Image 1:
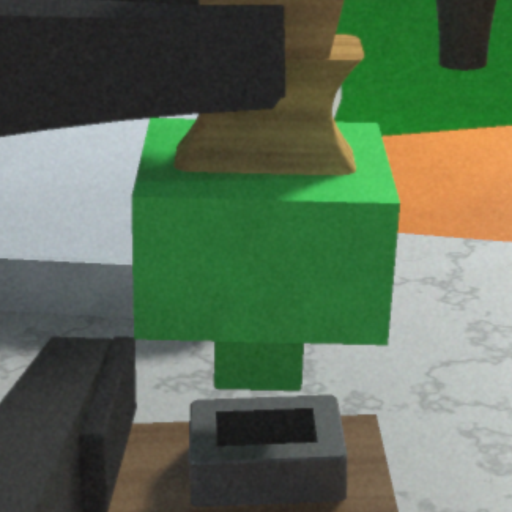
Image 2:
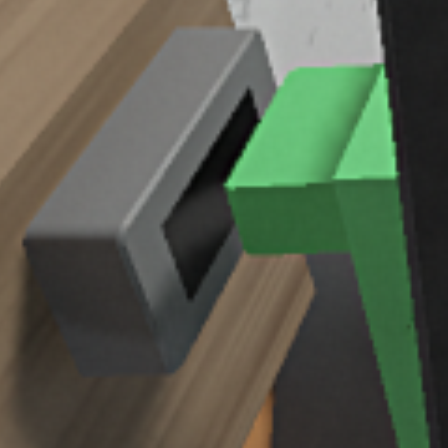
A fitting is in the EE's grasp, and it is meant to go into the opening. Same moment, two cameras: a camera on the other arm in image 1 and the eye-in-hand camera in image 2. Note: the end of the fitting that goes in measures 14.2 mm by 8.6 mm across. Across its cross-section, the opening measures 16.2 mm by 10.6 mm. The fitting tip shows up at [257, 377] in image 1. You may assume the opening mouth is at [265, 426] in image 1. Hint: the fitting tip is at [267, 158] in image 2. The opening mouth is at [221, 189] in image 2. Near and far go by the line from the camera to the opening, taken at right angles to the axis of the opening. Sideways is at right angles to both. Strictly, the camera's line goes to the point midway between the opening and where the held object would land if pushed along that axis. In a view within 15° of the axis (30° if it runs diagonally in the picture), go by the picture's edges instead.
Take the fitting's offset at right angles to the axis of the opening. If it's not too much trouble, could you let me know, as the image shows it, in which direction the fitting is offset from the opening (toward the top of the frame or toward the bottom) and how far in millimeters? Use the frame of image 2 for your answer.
Toward the top of the frame, 2.7 mm
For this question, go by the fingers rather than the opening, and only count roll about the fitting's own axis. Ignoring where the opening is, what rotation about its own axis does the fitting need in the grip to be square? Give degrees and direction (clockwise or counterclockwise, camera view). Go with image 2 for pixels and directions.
9° clockwise
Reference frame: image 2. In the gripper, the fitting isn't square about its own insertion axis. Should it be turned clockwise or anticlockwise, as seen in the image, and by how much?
clockwise, 9°
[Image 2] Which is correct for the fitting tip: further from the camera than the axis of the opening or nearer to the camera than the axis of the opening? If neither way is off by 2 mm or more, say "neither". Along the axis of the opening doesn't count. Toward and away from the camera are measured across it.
Nearer
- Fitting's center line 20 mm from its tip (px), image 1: [261, 268]
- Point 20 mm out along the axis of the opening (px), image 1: [262, 318]
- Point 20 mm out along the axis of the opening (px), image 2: [424, 187]
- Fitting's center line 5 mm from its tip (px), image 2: [320, 155]
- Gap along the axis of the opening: 6.1 mm
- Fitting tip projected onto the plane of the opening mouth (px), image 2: [202, 158]
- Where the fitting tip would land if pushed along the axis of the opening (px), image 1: [258, 409]
